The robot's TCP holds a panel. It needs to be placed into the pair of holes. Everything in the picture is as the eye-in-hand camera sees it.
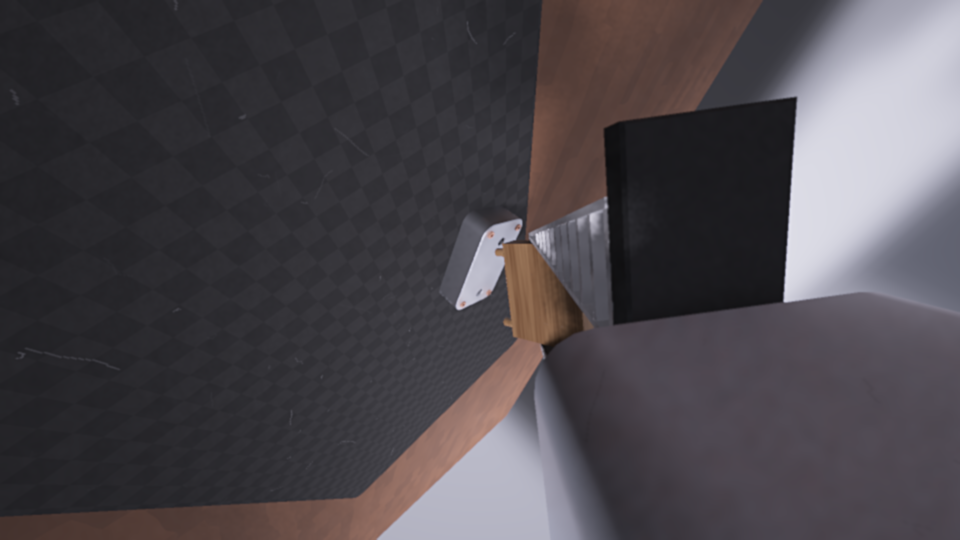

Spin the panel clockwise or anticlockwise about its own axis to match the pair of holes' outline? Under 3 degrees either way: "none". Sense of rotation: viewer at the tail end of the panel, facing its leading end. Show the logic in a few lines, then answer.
Across its leading end, its midline runs from (496, 248) to (505, 324)
Matched to the pair of holes, that would run from (497, 248) to (505, 325)
So it's rolled about 2° anticlockwise
Answer: none
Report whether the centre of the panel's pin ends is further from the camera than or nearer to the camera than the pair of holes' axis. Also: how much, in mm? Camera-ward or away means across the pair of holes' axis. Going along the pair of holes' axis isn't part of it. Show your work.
Leading end at (501, 287), pair of holes at (490, 268)
Gap along the axis ≈ 18.5 mm
Pushed straight in, it lands at (478, 268)
Its miss has a component of 9.6 px nearer to the camera
Scale that way ≈ 0.71 px/mm
Offset = 9.6 / 0.71 = 13.5 mm
Answer: nearer, 13.5 mm
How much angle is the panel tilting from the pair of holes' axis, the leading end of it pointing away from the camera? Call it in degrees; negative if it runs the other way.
25
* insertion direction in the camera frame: [-0.69, -0.59, 0.42]
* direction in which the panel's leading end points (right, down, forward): [-0.71, -0.06, 0.70]
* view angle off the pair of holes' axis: 66 degrees
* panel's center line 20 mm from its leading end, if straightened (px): (528, 310)
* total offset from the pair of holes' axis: 14.3 mm
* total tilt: 34 degrees
